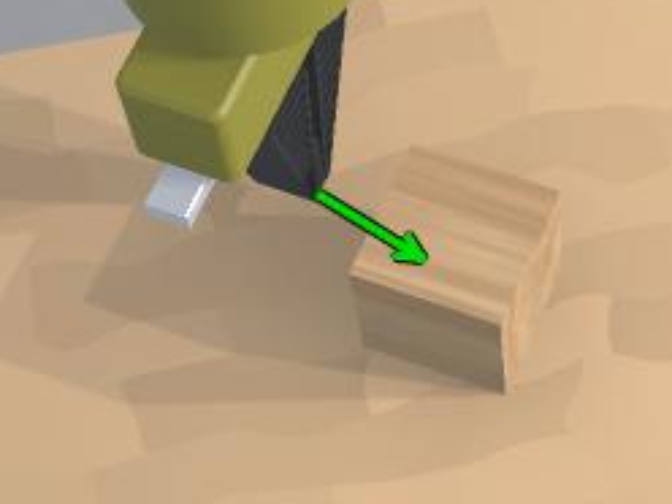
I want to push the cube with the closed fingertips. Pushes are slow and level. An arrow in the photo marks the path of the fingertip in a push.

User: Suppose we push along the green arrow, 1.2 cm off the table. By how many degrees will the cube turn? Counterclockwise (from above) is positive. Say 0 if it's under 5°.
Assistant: 0
